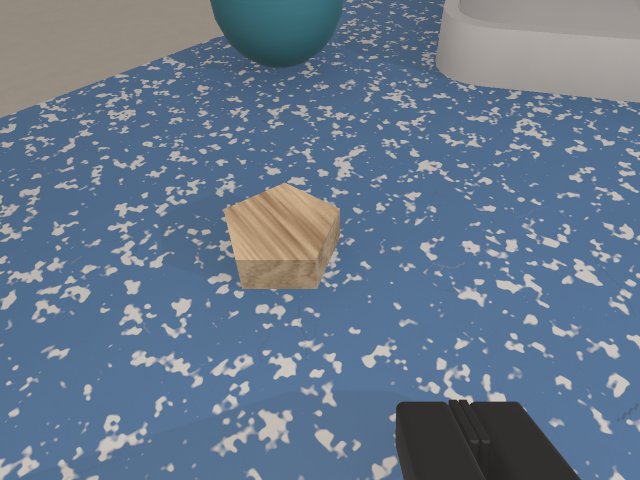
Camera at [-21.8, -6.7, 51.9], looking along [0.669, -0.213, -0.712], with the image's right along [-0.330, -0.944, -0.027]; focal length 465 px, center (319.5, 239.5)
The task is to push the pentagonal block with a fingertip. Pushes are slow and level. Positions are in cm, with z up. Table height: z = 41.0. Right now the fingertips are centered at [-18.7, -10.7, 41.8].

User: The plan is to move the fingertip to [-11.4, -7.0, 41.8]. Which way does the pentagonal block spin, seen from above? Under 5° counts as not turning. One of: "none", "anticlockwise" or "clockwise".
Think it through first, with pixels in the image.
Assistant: The push goes from [456, 423] to [226, 243].
In the image, it goes mostly left.
The center of mass is at [281, 237].
The push's line passes below the center of mass.
Pushing left, below the center of mass, turns it clockwise.
Answer: clockwise
